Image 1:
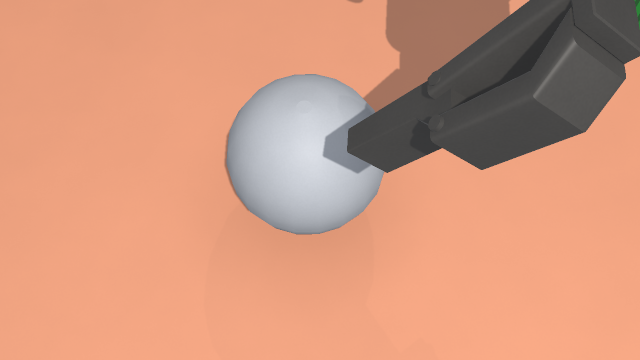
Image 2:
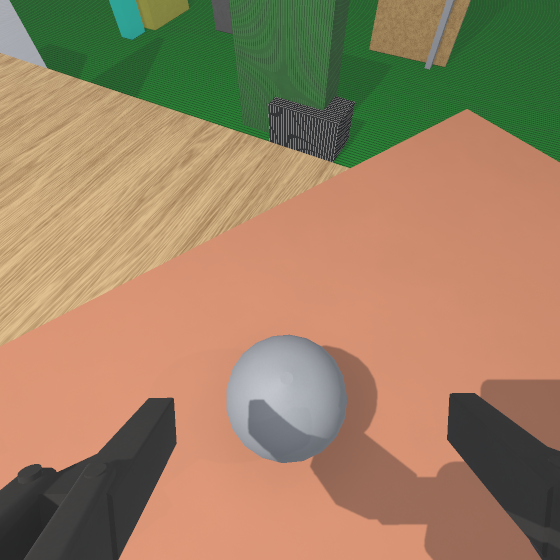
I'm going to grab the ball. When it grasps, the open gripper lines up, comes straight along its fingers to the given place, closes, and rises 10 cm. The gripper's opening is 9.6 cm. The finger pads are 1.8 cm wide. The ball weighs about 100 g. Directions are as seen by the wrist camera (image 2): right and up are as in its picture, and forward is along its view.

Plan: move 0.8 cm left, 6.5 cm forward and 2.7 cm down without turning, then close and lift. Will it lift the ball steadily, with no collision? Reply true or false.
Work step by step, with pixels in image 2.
Open fingertips: (198, 421) and (374, 418)
Their height above the table: 3.8 cm
Way in: clear.
The fingers overlap it by 2.2 cm from their tips.
Width at the pads: 6.3 cm
Once gripped, the pads press on it about 20° from head-on.
Weight: about 100 g
Center of mass: (286, 395)
The pads can hold that.
Answer: true
